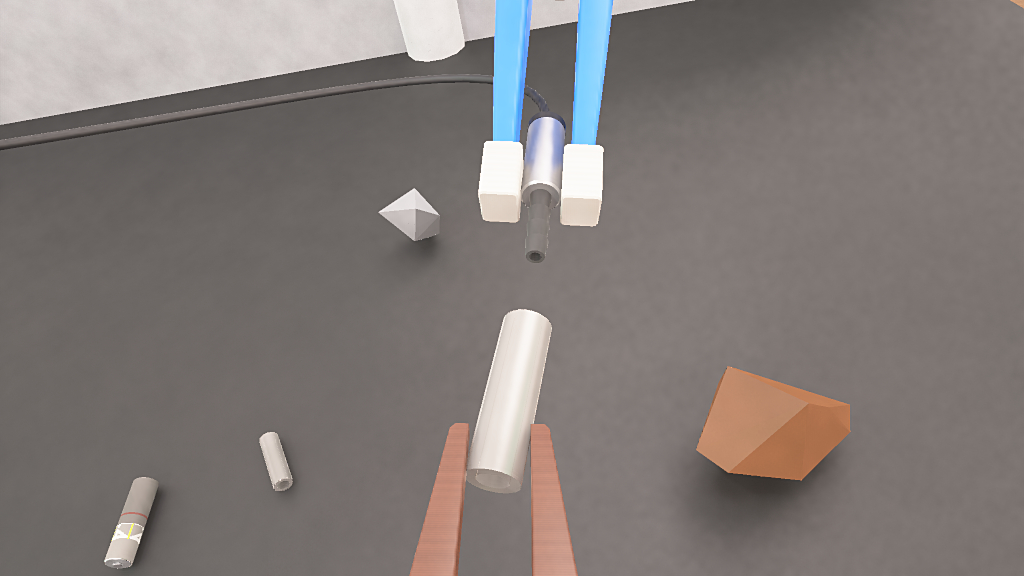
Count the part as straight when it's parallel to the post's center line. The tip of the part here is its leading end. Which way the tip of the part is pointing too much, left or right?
It points too much to the right.
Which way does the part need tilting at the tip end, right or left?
Left
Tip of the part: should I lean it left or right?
Left.
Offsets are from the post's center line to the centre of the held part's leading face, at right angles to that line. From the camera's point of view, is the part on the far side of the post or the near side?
The near side
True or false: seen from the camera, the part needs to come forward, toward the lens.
False
